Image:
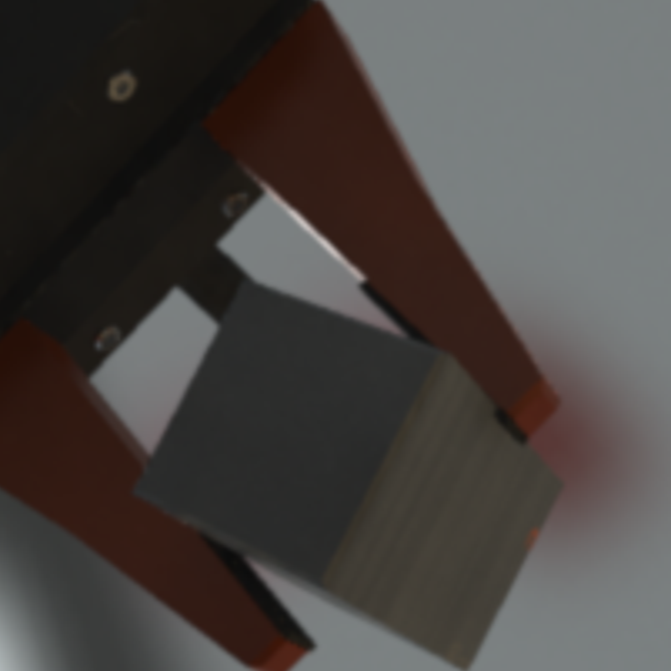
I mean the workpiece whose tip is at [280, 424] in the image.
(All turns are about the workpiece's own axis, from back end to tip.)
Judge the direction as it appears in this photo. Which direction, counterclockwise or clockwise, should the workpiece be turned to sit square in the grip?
clockwise
